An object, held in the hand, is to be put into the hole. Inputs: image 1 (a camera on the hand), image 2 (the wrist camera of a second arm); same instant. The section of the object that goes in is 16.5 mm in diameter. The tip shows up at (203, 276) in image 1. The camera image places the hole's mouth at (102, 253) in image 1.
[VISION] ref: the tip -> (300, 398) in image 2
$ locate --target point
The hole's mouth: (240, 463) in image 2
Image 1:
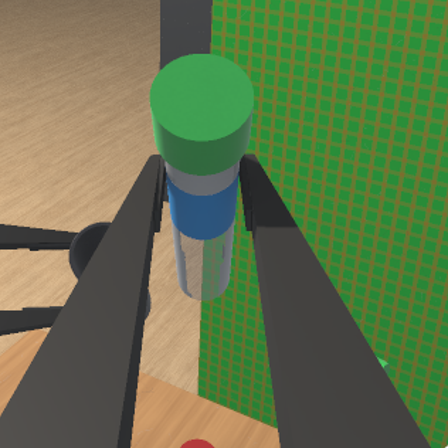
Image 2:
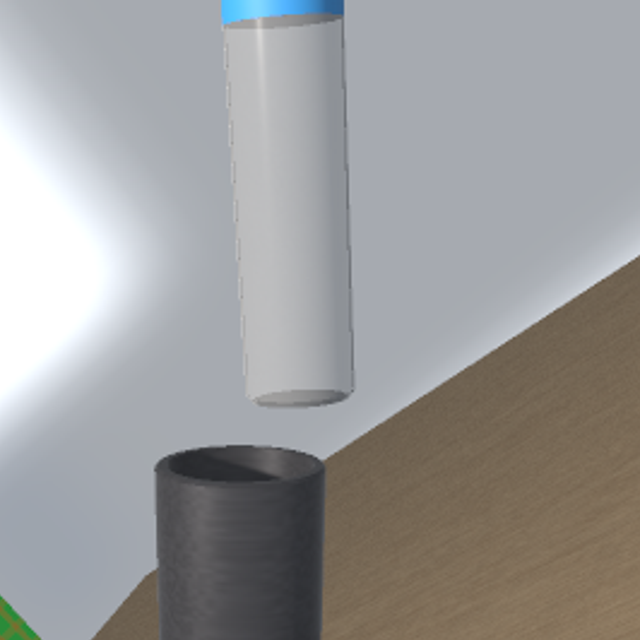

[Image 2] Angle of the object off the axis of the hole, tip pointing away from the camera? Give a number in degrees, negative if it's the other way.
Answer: 0

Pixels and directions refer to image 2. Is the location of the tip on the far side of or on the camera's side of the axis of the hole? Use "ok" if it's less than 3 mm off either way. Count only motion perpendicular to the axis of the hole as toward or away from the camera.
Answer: far side

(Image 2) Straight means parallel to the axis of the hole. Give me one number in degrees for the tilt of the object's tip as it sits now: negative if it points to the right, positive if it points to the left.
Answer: -4°

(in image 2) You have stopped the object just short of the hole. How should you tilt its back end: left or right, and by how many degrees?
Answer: Right, 4°
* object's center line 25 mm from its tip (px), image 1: (203, 247)
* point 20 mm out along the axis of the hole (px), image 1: (93, 233)
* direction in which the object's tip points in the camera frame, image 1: [0.00, 0.49, 0.87]
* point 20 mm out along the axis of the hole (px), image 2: (240, 301)
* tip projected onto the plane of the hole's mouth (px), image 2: (300, 413)
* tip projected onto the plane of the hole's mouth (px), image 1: (203, 278)

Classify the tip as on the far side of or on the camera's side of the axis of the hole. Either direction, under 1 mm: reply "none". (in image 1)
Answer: camera's side

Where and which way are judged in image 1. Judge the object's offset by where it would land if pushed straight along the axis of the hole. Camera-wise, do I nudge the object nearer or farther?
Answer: farther
